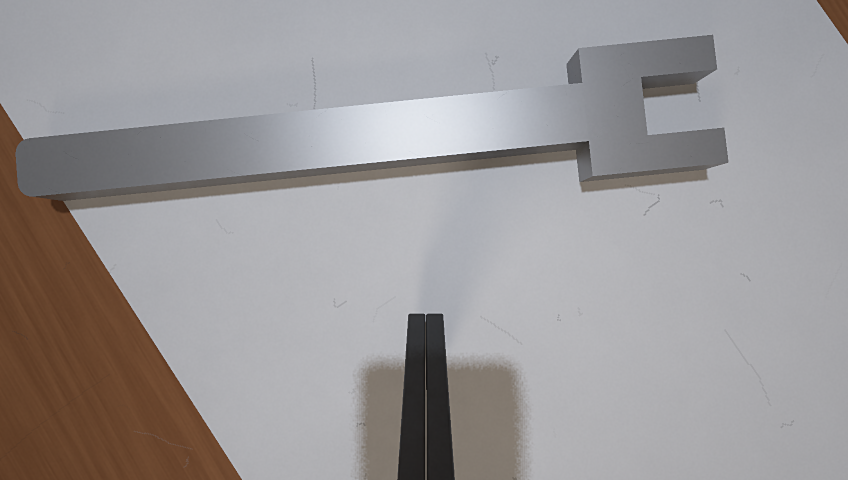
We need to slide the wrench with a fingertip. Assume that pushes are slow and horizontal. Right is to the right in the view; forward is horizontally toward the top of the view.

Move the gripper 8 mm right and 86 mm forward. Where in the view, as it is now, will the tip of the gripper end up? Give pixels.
[450, 57]

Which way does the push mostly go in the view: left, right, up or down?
up

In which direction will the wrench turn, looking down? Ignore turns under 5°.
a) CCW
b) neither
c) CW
a
